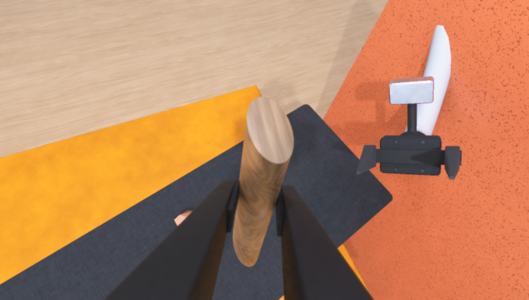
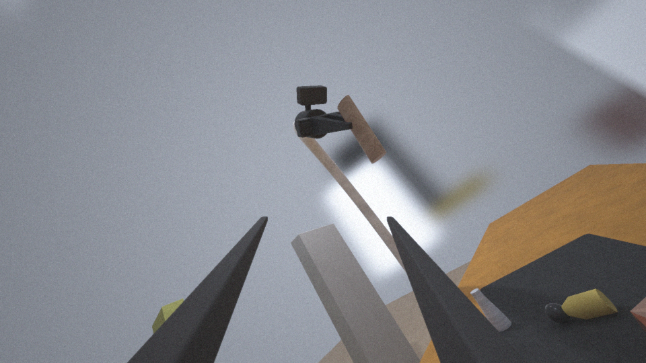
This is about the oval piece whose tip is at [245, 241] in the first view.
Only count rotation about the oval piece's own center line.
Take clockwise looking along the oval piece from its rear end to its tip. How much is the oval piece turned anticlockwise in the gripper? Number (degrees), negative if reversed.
+15

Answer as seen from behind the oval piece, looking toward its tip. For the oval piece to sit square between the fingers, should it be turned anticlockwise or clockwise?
Clockwise

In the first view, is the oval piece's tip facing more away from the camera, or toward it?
Away
